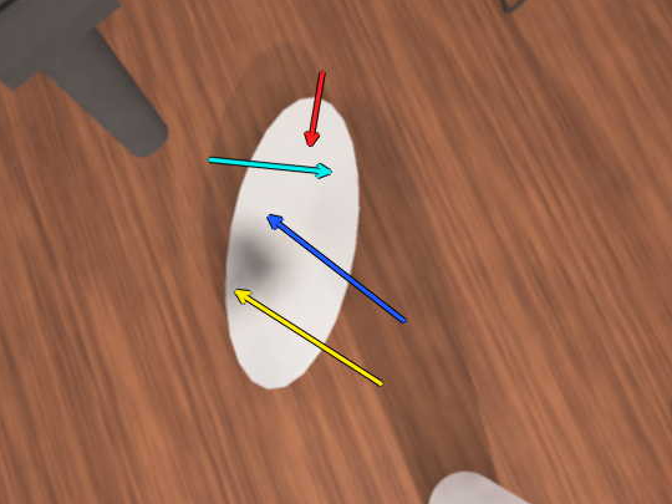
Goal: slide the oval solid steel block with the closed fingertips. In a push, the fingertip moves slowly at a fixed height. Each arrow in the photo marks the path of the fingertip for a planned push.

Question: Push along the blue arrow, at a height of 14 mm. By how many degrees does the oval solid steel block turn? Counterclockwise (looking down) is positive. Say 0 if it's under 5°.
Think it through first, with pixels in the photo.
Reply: The push goes from [403, 320] to [270, 217].
In the photo, it goes mostly left.
The center of mass is at [293, 239].
The push's line passes through the center of mass.
Pushing left, through the center of mass, slides it with almost no turn.
Answer: 0
